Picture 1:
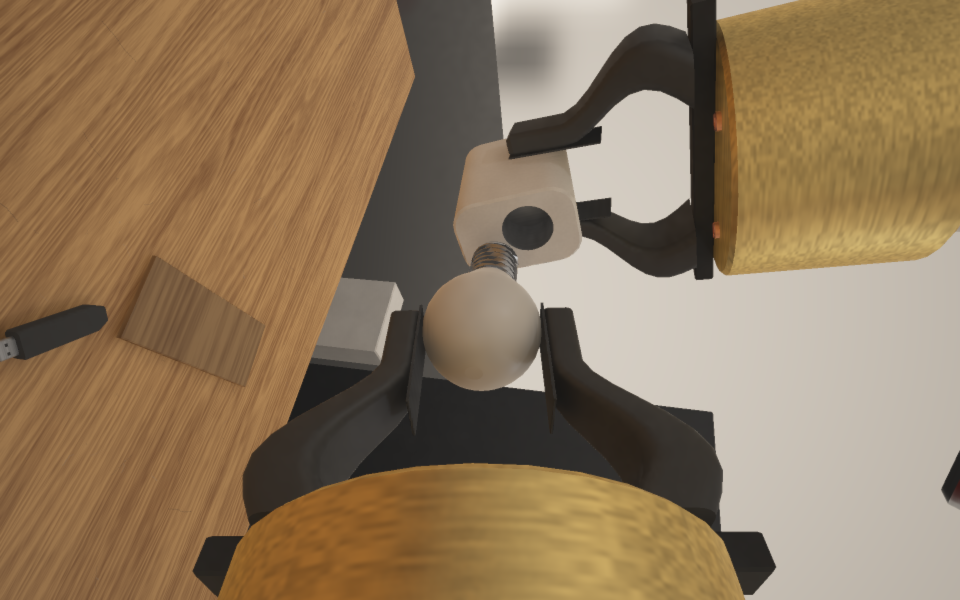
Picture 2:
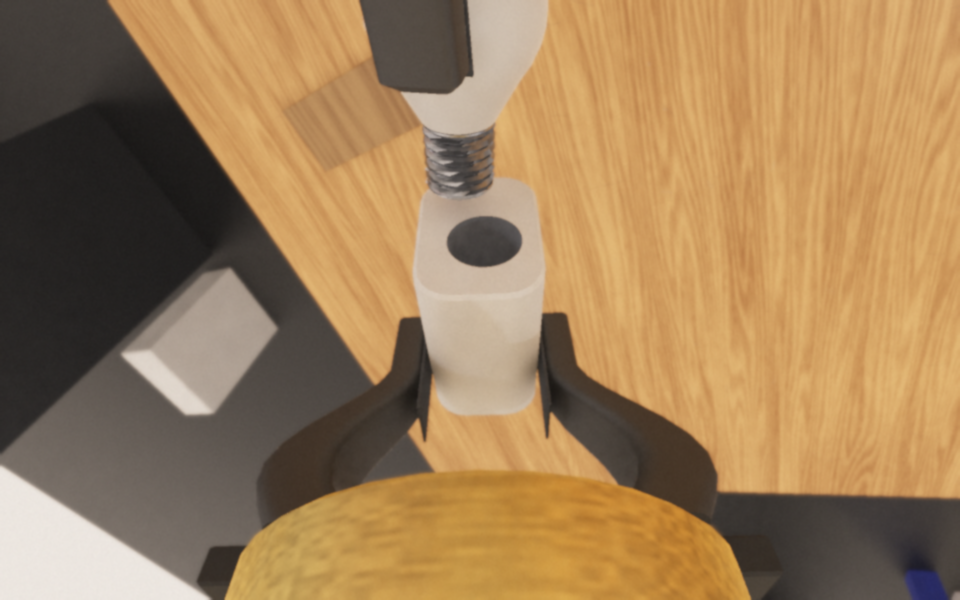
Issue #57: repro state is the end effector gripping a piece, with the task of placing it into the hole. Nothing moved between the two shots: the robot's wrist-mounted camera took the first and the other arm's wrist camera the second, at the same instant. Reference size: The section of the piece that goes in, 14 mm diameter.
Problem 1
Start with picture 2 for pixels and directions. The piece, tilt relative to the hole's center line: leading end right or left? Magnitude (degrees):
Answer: left, 3°

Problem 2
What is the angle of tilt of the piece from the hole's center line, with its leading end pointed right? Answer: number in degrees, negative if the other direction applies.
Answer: -3

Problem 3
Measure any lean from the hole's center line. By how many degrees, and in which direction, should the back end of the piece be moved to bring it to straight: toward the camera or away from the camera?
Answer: 3°, toward the camera

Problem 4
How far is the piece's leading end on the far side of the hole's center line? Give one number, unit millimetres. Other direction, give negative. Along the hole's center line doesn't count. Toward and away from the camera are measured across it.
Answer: +11.0

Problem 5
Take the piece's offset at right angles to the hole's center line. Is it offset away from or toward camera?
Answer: Away
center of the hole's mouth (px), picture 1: (527, 228)
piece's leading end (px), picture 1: (495, 260)
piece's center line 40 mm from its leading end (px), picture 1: (477, 355)
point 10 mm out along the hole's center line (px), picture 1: (528, 247)
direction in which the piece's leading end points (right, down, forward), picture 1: [0.13, -0.61, 0.78]
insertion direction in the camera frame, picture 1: [0.06, -0.64, 0.77]
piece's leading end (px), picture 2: (460, 182)
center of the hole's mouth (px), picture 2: (484, 240)
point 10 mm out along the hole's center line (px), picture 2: (482, 199)
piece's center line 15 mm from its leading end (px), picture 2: (458, 110)
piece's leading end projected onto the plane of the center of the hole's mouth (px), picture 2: (462, 206)
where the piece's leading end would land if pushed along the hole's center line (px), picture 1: (496, 248)

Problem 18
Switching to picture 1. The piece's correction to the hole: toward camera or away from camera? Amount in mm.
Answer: Toward camera, 7.1 mm.
